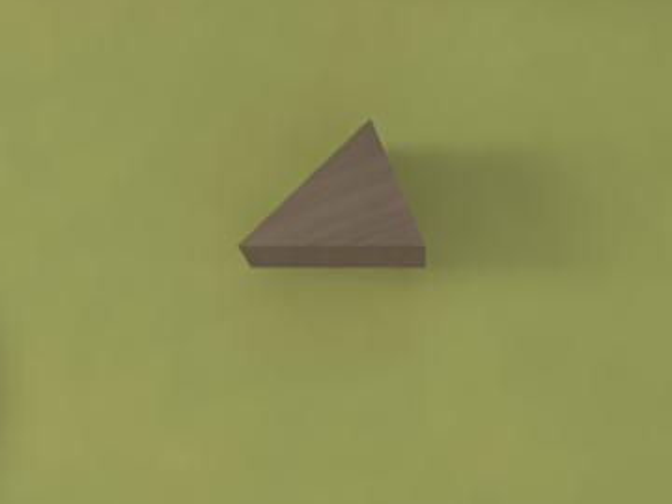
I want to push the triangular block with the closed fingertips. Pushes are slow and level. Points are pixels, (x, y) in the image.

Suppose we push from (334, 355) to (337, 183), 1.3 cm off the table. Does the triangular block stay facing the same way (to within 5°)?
No.
